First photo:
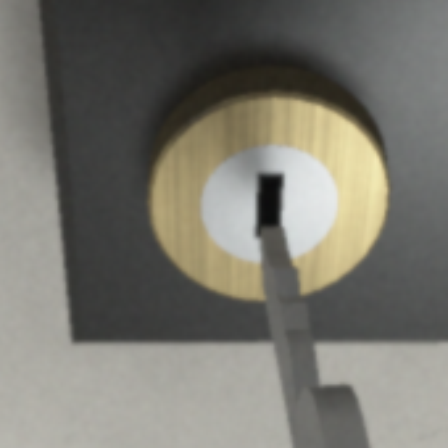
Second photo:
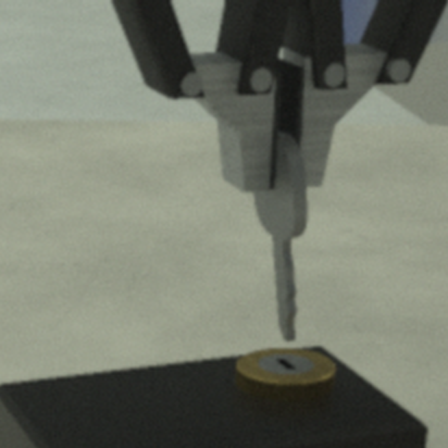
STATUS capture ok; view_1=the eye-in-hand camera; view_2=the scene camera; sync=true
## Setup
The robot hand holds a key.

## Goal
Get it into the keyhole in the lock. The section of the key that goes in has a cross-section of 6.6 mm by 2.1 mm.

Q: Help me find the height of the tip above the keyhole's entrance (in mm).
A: 6.1 mm
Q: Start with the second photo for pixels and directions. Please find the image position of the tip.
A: (289, 340)
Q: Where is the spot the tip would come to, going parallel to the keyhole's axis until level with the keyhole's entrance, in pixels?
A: (288, 365)
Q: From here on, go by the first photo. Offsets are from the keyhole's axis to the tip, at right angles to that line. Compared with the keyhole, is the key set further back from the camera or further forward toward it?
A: Further forward
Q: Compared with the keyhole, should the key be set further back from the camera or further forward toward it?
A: Further back
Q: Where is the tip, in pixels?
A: (271, 236)
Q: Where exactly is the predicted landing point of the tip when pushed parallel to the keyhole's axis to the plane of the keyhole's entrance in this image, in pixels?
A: (269, 195)
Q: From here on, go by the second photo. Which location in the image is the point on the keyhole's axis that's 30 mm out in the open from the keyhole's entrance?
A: (294, 233)
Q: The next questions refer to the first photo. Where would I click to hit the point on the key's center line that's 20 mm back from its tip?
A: (305, 404)
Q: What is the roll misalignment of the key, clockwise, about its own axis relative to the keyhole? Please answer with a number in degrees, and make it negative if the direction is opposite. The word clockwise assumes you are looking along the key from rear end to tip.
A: 0
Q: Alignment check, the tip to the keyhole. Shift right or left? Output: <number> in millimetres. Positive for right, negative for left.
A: -0.1
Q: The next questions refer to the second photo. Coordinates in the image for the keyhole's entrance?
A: (286, 364)
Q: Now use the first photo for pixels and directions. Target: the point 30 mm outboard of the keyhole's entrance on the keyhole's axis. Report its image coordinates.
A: (282, 433)
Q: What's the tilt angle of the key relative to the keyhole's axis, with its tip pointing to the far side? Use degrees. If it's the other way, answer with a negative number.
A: -6
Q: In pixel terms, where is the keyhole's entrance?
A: (269, 206)
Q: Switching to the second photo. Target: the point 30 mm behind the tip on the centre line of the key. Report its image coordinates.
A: (280, 206)
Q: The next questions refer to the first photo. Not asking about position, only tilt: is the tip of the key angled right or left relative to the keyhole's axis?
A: left
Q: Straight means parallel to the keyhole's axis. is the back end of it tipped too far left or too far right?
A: right
